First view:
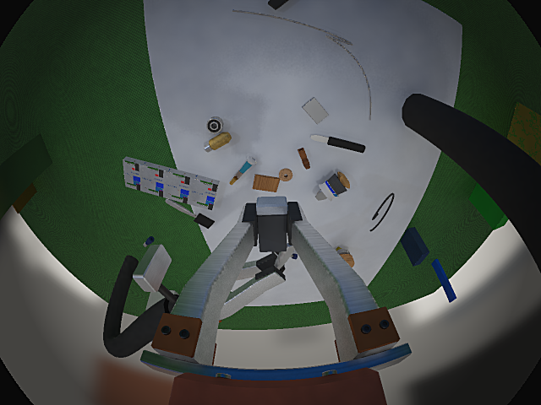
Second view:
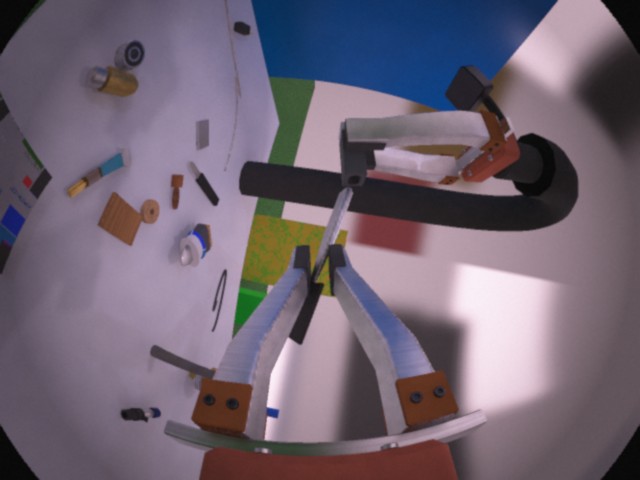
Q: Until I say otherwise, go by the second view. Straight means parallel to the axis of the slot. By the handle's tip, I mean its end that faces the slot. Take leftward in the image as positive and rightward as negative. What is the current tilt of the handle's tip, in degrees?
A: -19.7°
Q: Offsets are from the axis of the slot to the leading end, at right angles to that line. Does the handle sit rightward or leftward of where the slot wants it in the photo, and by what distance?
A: Leftward, 5.7 mm
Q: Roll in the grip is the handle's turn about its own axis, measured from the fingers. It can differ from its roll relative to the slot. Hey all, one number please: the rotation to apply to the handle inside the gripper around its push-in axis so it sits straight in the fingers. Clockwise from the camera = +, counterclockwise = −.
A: -29.4°
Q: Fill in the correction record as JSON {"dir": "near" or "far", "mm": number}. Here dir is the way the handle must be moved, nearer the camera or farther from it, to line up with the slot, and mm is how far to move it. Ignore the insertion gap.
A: {"dir": "near", "mm": 15.6}
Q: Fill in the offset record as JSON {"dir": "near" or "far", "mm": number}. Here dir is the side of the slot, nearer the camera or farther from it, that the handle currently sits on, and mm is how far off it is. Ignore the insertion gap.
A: {"dir": "far", "mm": 15.6}
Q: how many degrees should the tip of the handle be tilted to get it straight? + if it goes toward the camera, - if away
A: +15.5°
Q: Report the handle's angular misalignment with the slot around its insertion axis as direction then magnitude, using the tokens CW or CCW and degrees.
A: CW 27.1
